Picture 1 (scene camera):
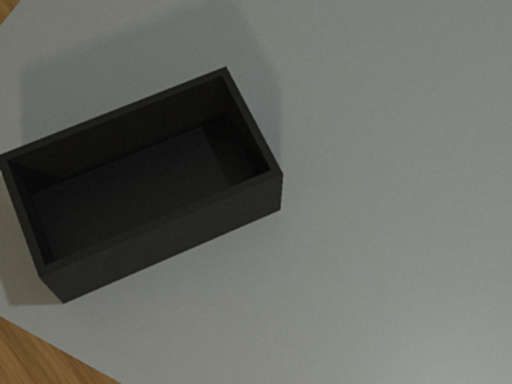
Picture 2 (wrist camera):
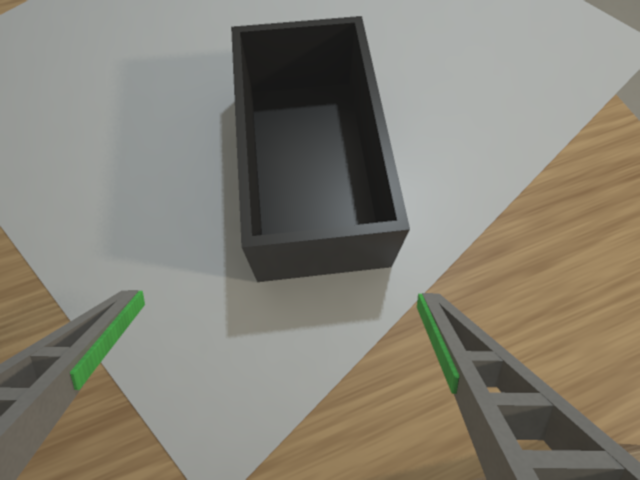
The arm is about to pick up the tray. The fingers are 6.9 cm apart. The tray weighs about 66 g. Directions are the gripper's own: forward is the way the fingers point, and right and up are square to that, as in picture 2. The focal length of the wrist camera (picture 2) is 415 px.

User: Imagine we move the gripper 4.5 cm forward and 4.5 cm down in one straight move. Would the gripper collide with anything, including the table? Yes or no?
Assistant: No
